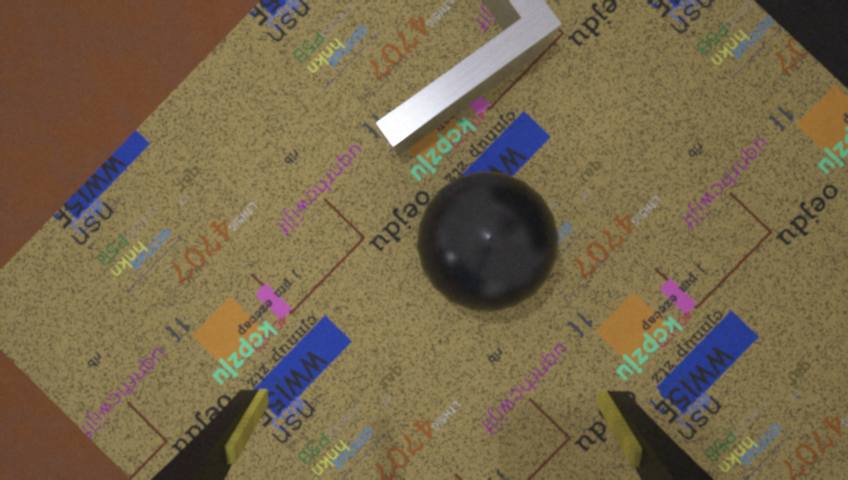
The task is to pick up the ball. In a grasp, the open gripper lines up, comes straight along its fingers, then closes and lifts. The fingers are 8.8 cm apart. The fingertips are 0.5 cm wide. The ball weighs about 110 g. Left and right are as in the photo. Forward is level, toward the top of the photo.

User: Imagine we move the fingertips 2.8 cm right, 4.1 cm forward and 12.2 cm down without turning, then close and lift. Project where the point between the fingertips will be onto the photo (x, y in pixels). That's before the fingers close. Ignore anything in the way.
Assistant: (488, 244)

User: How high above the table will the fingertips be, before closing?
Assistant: 4.1 cm

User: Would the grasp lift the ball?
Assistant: Yes
